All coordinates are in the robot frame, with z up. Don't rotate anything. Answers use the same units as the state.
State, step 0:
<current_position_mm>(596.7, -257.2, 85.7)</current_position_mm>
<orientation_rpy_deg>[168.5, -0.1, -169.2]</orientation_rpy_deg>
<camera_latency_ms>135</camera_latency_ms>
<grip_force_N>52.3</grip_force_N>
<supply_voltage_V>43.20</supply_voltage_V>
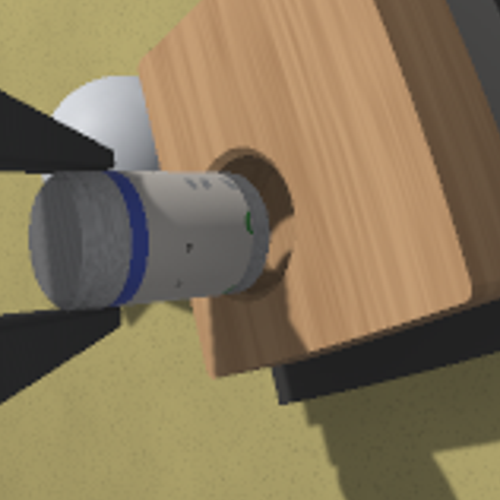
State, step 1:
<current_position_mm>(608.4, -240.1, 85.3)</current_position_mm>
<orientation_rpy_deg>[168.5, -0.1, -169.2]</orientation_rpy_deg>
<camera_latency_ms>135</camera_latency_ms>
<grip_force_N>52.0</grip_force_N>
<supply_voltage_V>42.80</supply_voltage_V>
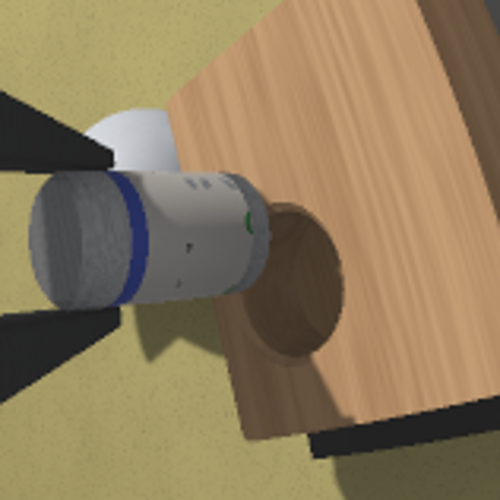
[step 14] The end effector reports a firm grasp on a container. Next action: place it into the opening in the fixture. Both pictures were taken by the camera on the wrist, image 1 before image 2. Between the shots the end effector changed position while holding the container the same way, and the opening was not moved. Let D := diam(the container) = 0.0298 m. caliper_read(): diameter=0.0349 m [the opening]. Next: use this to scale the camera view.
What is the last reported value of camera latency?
135 ms
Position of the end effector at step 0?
(596.7, -257.2, 85.7)
